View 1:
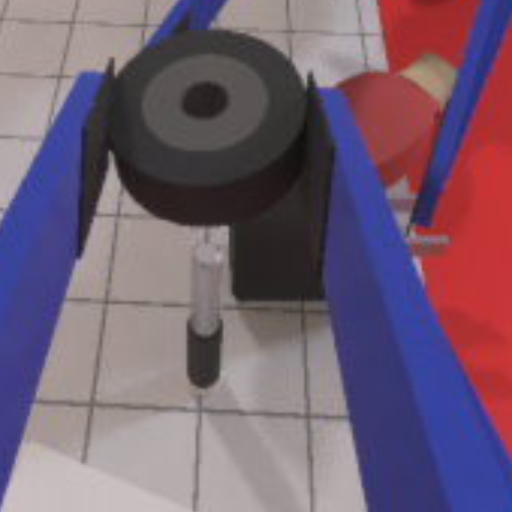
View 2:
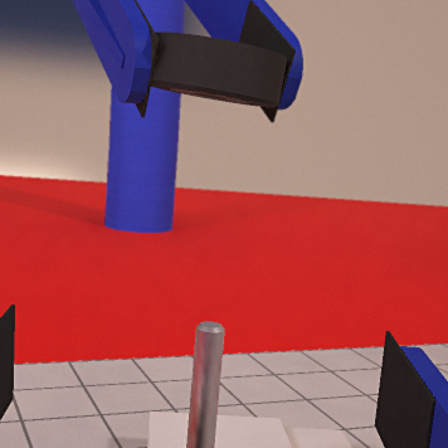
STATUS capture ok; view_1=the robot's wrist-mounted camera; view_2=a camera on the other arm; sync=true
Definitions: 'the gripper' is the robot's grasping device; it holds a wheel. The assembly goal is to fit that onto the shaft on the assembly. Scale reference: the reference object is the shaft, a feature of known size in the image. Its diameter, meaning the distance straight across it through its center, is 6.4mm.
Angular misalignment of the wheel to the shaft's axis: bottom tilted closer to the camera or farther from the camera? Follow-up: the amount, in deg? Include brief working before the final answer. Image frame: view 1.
If it were straight, the wheel would be seen about 38° from end-on
It's seen about 39° from end-on
Its tail end leans 39 - 38 = 1° farther from the camera, so its bottom points closer to the camera
So: 1° closer
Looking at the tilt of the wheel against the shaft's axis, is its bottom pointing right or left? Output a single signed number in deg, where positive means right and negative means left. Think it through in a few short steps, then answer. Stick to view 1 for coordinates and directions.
Bottom at [210, 145]
10 mm back along its center line: [205, 104]
If it were straight, that would be at [211, 105]
The difference has a component of 6.4 px left
At about 6.46 px/mm, that's 6.4 / 6.46 = 1.0 mm
Its tail end leans asin(1.0 / 10) = 6° that way, so its bottom points right
So: +6
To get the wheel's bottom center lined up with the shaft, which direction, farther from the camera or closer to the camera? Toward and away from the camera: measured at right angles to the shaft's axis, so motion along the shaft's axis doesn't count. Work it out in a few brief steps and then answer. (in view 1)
View 1: bottom at [210, 145], shaft at [206, 253]
View 2: bottom at [209, 96], shaft at [210, 324]
Let g be the gap along the axis, d the offset away from view 1's camera, and s the offset to the right in view 1
s ≈ 0.1 mm
In view 1 it looks 16.4 mm out along the axis: 0.52 g + 0.86 d = 16.4
In view 2 it looks 50.9 mm out along the axis: 0.96 g - 0.25 d - 0.12 s = 50.9
Solving: g = 50.1 mm, d = -11.2 mm
So: farther
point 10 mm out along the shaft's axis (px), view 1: [207, 226]
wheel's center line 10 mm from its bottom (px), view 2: [217, 51]
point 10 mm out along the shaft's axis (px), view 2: [214, 280]
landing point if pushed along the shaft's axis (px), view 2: [192, 310]
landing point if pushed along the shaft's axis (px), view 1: [205, 303]
